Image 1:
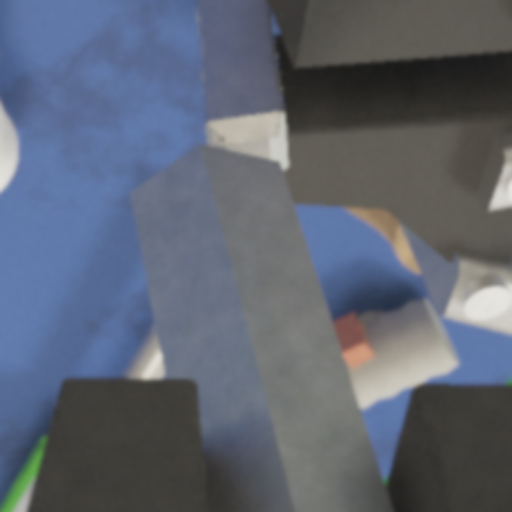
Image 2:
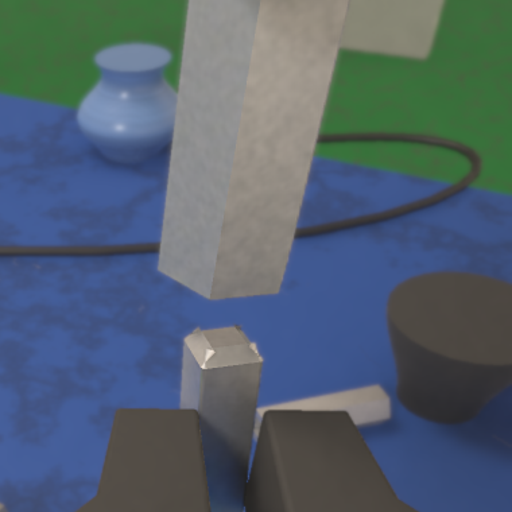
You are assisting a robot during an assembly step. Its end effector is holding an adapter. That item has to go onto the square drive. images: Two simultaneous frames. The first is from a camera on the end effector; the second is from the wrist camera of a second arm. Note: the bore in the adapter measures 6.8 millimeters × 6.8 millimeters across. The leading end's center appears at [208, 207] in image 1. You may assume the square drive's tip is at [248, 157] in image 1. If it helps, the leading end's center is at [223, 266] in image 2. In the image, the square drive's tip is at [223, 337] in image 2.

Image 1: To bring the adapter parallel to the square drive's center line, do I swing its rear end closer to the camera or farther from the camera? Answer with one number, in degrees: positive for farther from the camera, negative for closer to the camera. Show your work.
Leading end at [208, 207]
20 mm back along its center line: [255, 392]
If it were straight, that would be at [222, 403]
The difference has a component of 7.1 px closer to the camera
At about 8.89 px/mm, that's 7.1 / 8.89 = 0.8 mm
Its rear end leans asin(0.8 / 20) = 2° that way, so its leading end points farther from the camera
So: +2

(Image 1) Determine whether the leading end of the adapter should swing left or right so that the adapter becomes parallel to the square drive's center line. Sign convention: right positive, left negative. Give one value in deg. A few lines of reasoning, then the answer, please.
Leading end at [208, 207]
20 mm back along its center line: [255, 392]
If it were straight, that would be at [222, 403]
The difference has a component of 33.3 px right
At about 14.66 px/mm, that's 33.3 / 14.66 = 2.3 mm
Its rear end leans asin(2.3 / 20) = 7° that way, so its leading end points left
So: +7
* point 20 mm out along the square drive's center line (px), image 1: [268, 340]
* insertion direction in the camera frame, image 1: [0.07, -0.77, 0.63]
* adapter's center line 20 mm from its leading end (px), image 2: [260, 55]
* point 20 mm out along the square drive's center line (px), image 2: [242, 134]
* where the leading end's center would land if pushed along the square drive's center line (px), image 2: [218, 319]
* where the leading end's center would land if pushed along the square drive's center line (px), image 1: [204, 157]
